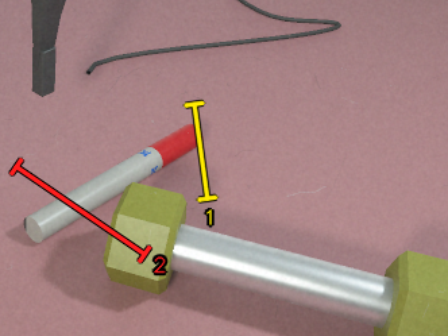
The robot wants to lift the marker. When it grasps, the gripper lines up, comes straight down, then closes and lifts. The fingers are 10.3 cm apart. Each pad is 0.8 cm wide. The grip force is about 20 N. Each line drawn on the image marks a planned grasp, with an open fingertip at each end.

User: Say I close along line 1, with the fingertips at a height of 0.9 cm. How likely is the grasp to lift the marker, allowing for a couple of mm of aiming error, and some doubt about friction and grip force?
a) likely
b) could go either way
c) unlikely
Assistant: c
